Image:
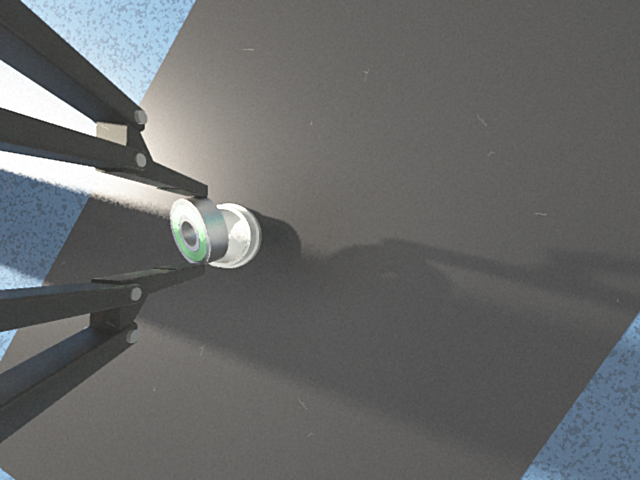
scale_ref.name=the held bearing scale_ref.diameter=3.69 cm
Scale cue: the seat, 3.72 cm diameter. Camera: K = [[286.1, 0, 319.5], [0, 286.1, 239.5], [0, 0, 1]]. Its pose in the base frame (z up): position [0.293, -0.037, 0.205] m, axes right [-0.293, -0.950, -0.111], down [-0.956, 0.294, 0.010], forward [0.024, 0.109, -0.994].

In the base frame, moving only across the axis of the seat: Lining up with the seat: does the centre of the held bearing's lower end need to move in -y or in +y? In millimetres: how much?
+y, 10.0 mm
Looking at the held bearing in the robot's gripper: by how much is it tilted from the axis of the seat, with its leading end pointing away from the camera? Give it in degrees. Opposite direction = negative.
-31
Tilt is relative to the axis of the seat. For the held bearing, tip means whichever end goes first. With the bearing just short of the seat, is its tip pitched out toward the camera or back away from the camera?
Out toward the camera
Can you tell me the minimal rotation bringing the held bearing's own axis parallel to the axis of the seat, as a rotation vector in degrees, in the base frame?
[34, 7, 0]
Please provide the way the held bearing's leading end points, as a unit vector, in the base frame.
[0.11, -0.56, -0.82]
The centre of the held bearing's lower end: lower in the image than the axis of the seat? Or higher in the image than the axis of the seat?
Higher
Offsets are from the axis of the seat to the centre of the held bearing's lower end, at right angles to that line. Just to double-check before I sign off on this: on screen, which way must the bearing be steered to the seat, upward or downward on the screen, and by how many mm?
Downward, 4.3 mm
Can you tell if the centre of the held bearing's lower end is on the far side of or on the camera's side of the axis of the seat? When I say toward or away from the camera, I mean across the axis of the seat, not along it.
Camera's side
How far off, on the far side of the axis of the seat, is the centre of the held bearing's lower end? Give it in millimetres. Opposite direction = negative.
-9.0
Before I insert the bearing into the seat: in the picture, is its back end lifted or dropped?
Dropped
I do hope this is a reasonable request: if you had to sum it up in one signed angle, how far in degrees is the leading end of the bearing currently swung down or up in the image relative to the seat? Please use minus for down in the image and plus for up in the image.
+17°
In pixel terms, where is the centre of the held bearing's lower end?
(207, 228)
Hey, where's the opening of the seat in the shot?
(220, 236)
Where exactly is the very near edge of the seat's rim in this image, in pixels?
(246, 236)
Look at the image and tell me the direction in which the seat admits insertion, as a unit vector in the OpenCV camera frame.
[0.11, -0.01, 0.99]
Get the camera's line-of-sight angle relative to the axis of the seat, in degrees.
26°
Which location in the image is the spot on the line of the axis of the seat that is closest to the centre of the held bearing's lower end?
(192, 235)
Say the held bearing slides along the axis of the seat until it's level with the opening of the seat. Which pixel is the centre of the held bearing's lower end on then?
(233, 230)
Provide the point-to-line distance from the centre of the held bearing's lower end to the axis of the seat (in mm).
10.0 mm
